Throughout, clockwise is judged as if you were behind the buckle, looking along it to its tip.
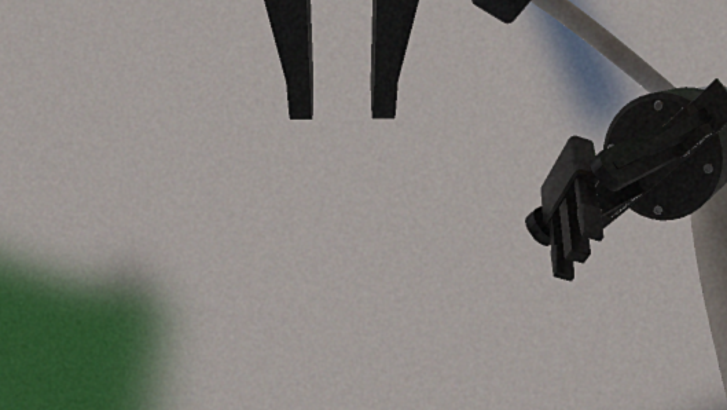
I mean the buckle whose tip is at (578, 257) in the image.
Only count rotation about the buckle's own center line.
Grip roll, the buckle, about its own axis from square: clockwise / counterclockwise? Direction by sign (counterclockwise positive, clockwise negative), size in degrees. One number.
-18
